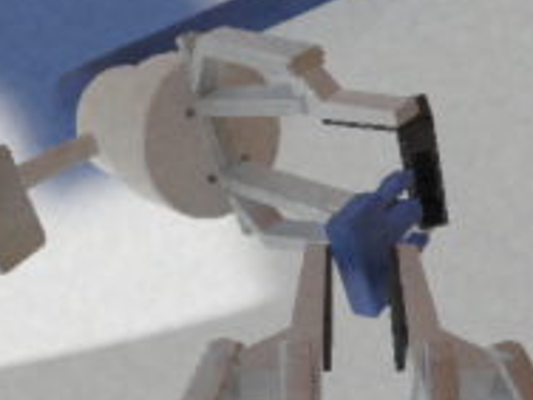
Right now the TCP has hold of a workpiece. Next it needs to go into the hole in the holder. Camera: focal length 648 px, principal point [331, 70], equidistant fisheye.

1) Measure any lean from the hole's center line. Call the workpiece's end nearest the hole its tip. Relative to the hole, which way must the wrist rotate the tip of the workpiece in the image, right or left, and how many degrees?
Left, 34 degrees
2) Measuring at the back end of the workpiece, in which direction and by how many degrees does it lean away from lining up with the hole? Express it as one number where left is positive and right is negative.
+34°
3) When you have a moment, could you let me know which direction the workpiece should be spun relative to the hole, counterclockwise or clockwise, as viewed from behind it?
Clockwise
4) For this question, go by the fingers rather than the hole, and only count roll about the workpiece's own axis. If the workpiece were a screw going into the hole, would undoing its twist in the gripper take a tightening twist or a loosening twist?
It would take a tightening twist of 21 degrees.
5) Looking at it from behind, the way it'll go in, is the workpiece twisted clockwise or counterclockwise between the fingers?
counterclockwise
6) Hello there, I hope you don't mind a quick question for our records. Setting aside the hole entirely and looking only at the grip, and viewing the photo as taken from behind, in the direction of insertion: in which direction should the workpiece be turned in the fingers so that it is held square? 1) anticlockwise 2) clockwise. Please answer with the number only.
2
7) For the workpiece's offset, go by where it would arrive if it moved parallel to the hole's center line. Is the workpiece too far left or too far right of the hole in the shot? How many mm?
Left, 6 mm
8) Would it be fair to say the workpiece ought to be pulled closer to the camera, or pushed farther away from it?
pushed
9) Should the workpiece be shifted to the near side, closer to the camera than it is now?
No
